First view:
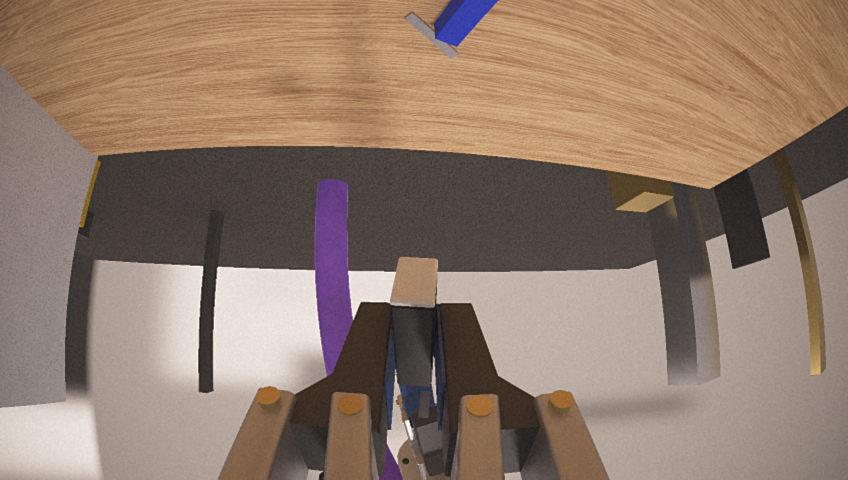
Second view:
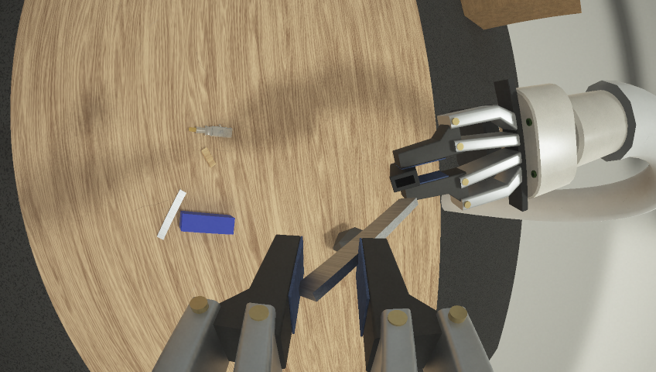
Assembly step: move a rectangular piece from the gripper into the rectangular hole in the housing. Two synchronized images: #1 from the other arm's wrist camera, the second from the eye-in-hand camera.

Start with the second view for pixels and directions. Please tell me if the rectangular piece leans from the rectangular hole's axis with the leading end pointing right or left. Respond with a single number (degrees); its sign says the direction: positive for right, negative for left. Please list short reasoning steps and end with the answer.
Leading end at (408, 201)
50 mm back along its center line: (344, 260)
If it were straight, that would be at (415, 259)
The difference has a component of 74.3 px left
At about 3.0 px/mm, that's 74.3 / 3.0 = 24.8 mm
Its tail end leans asin(24.8 / 50) = 30° that way, so its leading end points right
=> +30
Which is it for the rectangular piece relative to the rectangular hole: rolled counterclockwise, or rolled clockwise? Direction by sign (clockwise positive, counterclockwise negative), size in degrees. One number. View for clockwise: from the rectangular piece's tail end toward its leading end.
0
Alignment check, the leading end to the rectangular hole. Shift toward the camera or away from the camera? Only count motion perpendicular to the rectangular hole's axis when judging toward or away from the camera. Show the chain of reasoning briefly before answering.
The second view: leading end at (408, 201), rectangular hole at (405, 181)
The first view: leading end at (424, 404), rectangular hole at (416, 364)
Let g be the gap along the axis, d the offset away from the second view's camera, and s the offset to the right in the second view
s ≈ 0.3 mm
In the second view it looks 9.7 mm out along the axis: 0.29 g + 0.96 d = 9.7
In the first view it looks 14.7 mm out along the axis: 0.57 g - 0.02 d + 0.82 s = 14.7
Solving: g = 25.4 mm, d = 2.4 mm
=> Toward
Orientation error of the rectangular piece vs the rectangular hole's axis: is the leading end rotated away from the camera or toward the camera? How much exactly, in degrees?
3 degrees toward
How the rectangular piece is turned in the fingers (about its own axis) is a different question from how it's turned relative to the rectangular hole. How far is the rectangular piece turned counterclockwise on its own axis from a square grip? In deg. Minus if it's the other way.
+27
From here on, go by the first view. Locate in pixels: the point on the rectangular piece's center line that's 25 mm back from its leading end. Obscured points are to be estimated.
(425, 403)
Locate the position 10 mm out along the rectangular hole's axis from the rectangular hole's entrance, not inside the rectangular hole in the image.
(417, 381)
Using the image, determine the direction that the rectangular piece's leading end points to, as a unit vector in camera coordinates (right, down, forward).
[-0.01, -0.44, -0.90]
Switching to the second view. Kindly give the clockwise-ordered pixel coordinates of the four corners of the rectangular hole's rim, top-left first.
(394, 180), (413, 174), (415, 182), (396, 188)
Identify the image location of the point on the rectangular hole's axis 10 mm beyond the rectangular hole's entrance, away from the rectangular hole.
(405, 186)
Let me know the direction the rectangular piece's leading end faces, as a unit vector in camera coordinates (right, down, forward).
[0.66, -0.37, 0.66]
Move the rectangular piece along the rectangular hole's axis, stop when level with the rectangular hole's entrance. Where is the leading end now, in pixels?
(406, 185)
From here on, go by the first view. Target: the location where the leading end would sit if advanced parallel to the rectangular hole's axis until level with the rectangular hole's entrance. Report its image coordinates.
(424, 364)
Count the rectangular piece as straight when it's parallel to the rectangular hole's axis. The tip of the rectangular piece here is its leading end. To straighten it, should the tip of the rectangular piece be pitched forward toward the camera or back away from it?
The tip should be pitched back away from the camera.
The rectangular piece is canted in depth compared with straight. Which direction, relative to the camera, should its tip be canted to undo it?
Away from the camera
